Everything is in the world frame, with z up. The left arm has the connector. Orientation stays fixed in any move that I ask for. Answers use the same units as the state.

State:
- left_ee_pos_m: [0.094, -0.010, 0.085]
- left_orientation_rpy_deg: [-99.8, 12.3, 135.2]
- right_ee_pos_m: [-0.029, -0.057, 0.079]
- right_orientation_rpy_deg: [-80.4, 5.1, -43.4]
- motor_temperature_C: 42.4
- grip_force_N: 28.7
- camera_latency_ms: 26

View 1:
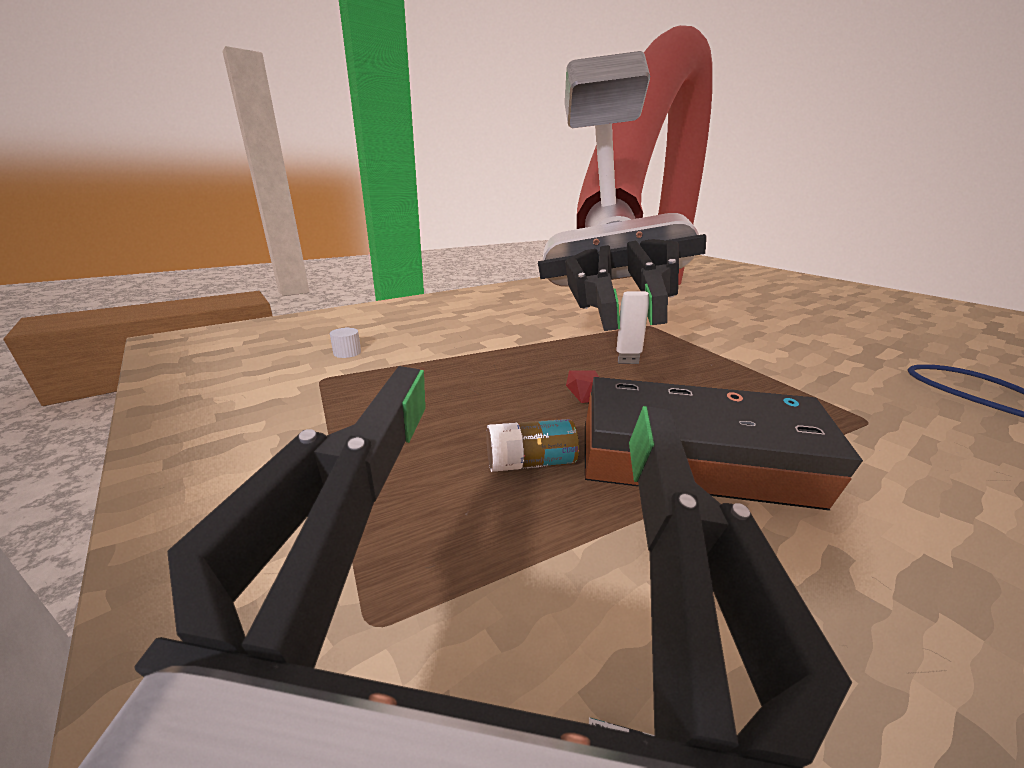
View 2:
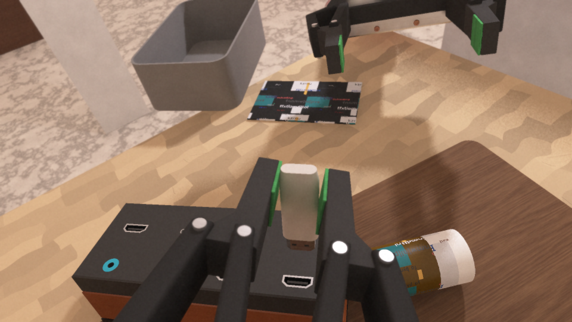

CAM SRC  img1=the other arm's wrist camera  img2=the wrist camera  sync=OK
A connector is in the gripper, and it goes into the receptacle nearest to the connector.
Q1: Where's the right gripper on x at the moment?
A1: -0.029 m
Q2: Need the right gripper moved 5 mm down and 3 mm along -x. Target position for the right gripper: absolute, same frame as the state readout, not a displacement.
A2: [-0.032, -0.057, 0.074]
